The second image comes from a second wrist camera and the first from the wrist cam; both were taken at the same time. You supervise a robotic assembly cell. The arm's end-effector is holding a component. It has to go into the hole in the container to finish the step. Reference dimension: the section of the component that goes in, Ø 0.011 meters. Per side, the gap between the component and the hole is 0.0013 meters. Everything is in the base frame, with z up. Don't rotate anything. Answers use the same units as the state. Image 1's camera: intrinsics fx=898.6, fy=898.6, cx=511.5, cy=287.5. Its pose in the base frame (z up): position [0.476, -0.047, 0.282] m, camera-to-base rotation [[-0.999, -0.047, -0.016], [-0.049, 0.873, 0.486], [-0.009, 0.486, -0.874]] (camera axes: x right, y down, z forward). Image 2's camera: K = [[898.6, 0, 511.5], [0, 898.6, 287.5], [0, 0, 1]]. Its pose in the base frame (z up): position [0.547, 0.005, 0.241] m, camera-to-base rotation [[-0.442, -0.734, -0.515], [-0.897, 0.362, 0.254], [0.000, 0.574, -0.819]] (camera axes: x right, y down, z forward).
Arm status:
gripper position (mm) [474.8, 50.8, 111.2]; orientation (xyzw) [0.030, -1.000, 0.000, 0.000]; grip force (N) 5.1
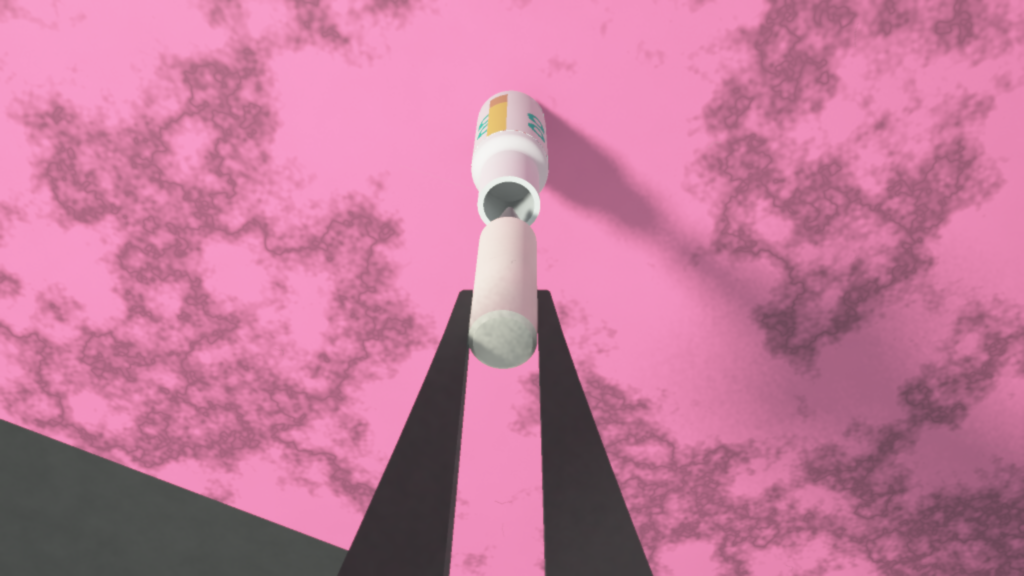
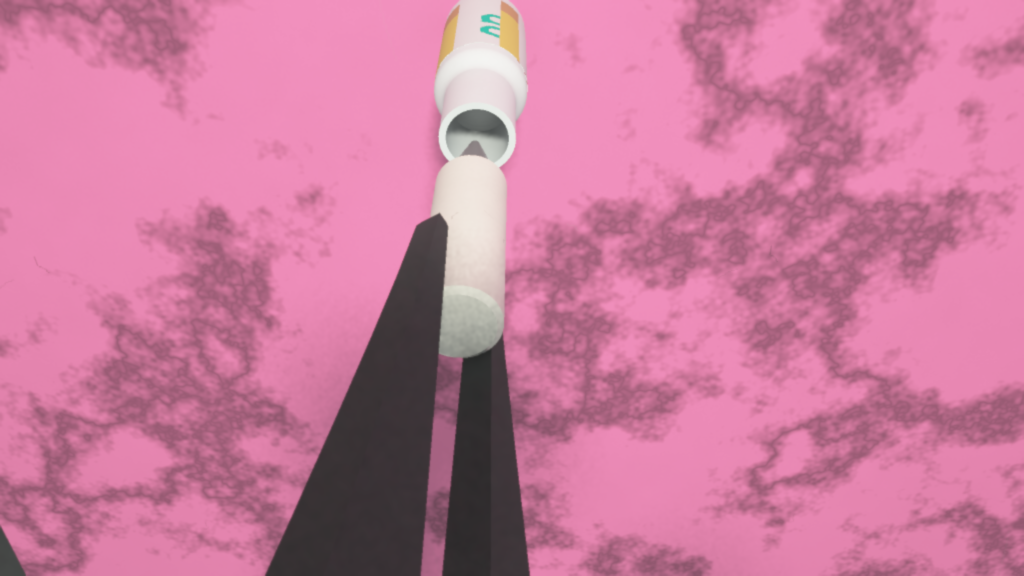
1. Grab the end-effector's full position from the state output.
[474.8, 50.8, 111.2]
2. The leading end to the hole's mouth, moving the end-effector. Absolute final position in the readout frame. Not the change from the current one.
[475.1, 50.2, 109.2]
